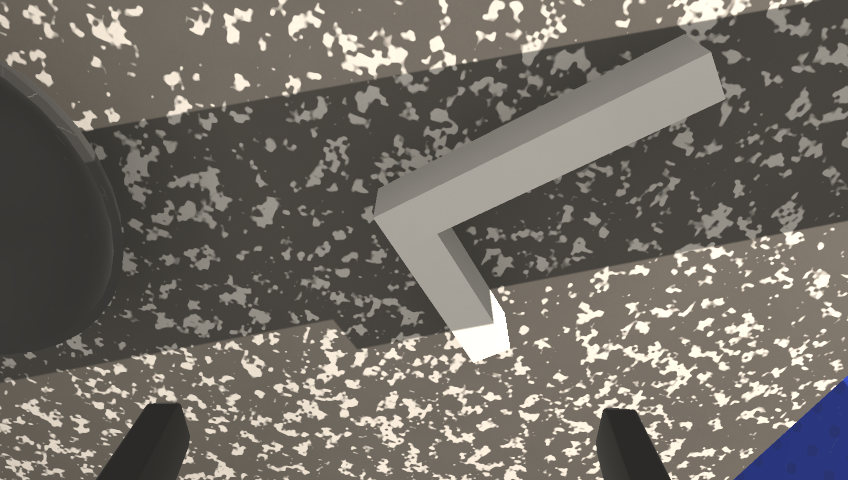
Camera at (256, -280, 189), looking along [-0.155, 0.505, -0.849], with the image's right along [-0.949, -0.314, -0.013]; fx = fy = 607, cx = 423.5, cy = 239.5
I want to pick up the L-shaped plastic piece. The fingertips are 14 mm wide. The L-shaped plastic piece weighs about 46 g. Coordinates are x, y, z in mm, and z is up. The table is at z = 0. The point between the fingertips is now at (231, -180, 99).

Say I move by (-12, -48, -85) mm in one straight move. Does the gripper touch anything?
Yes

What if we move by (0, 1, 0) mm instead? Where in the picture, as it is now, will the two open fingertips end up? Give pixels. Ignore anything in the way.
(185, 422) and (596, 428)

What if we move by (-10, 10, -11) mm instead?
(236, 421) and (604, 426)
